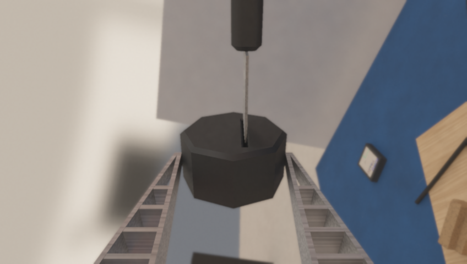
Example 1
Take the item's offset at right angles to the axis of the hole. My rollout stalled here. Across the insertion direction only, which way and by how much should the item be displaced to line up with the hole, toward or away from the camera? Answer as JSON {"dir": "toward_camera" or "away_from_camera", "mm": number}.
{"dir": "away_from_camera", "mm": 2}
